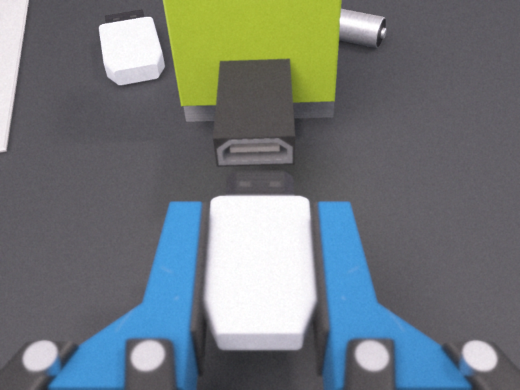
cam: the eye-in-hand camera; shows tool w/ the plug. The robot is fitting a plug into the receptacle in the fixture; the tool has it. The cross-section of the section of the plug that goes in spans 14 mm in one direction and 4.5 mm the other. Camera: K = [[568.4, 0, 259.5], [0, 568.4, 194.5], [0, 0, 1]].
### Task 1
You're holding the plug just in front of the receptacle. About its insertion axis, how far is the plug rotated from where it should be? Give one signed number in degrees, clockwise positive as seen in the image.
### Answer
+2°

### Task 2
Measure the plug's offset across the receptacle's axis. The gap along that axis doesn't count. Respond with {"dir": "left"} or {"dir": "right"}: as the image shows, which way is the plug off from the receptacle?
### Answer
{"dir": "right"}

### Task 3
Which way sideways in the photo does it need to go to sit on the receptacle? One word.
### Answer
left

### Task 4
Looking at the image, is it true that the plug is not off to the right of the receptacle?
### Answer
No

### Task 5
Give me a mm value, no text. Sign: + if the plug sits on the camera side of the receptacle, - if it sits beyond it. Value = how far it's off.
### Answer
2.1
